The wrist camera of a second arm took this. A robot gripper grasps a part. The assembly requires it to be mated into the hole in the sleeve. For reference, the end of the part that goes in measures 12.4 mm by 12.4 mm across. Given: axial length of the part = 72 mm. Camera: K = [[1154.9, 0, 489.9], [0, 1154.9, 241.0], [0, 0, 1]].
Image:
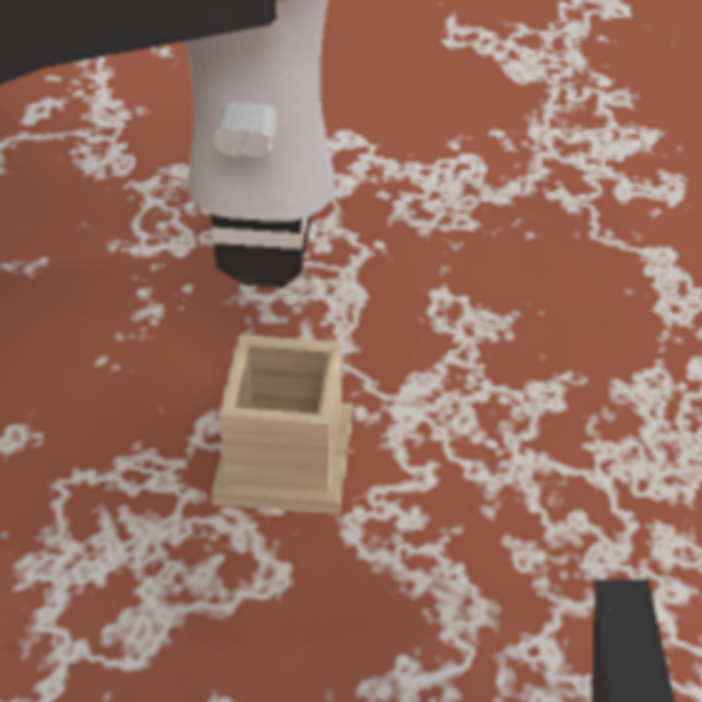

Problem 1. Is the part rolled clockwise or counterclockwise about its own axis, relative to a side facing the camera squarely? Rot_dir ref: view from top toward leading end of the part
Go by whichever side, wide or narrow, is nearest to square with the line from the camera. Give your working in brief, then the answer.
Across its leading end, its midline runs from [247, 272] to [286, 275]
Square to the camera, that would run from [247, 274] to [286, 272]
So it's rolled about 10° clockwise
Answer: clockwise
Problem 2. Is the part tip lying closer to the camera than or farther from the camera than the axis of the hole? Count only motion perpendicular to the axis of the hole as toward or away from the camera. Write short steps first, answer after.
Leading end at [267, 273], hole at [282, 376]
Gap along the axis ≈ 23.2 mm
Pushed straight in, it lands at [272, 373]
Its miss has a component of 3.9 px farther from the camera
Scale that way ≈ 4.6 px/mm
Offset = 3.9 / 4.6 = 0.8 mm
Answer: farther
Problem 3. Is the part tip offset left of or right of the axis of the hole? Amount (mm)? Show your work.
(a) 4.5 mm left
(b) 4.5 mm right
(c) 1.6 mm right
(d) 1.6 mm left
Leading end at [267, 273], hole at [282, 376]
Gap along the axis ≈ 23.2 mm
Pushed straight in, it lands at [272, 373]
Its miss has a component of 9.7 px left
Scale that way ≈ 6.13 px/mm
Offset = 9.7 / 6.13 = 1.6 mm
Answer: d
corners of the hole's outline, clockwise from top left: [248, 342], [328, 349], [317, 411], [233, 404]
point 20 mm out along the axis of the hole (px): [278, 291]
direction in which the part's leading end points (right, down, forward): [-0.09, 0.73, 0.68]
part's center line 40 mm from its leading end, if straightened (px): [254, 53]
